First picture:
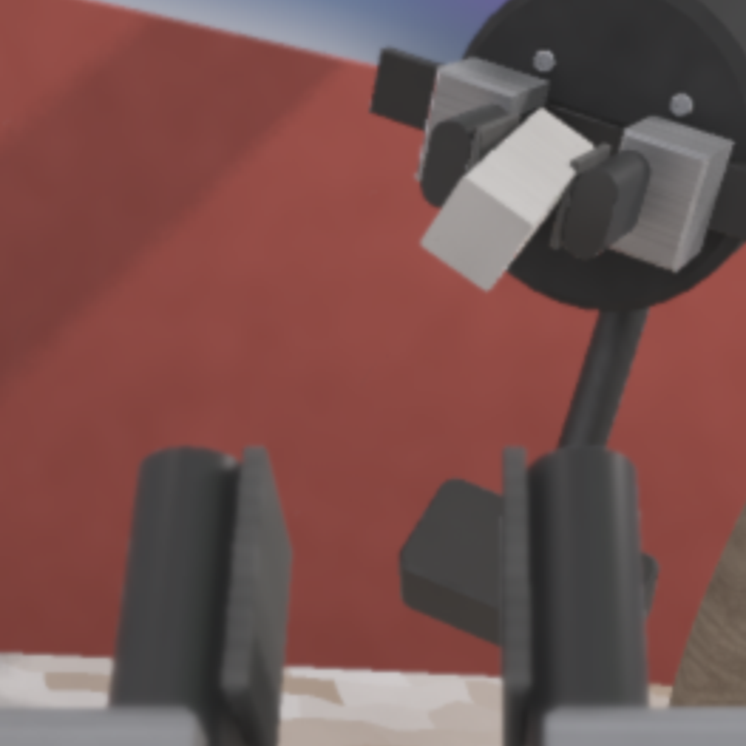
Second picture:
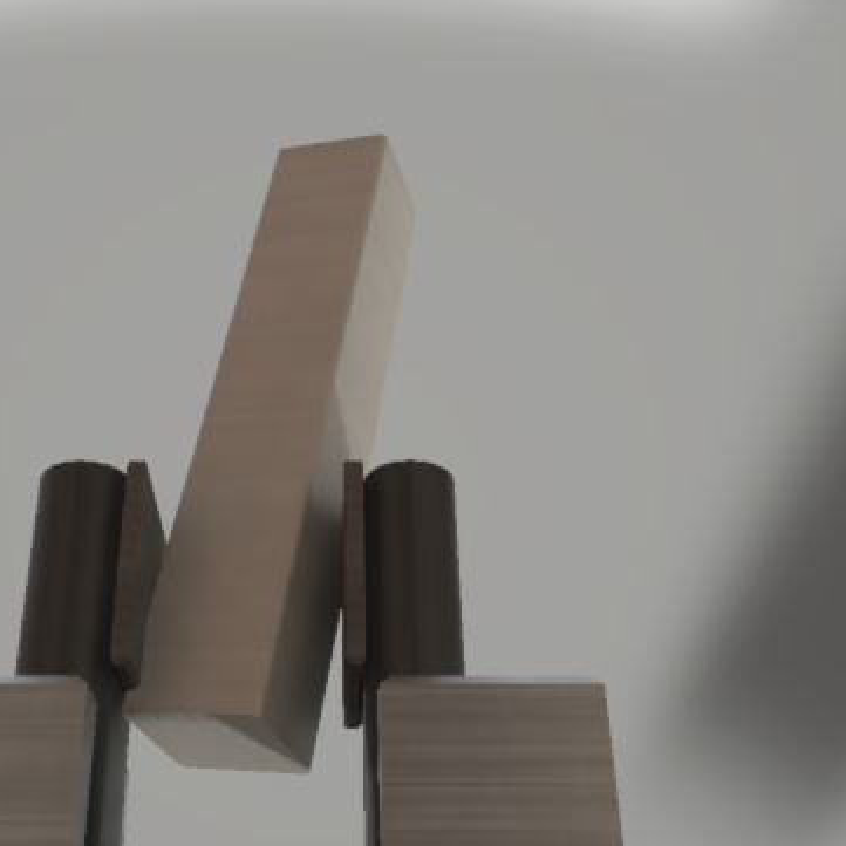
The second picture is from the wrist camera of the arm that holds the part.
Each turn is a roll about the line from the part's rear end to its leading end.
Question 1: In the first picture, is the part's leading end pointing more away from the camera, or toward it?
toward

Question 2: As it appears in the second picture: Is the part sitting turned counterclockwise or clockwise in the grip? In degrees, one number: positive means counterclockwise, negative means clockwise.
19

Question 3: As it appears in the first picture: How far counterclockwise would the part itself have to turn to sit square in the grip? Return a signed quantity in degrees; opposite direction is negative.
19

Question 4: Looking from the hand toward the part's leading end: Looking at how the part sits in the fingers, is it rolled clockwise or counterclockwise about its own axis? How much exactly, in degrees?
counterclockwise, 19°

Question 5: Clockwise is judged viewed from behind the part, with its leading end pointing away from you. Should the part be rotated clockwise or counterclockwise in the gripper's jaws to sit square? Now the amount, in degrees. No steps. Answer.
clockwise, 19°
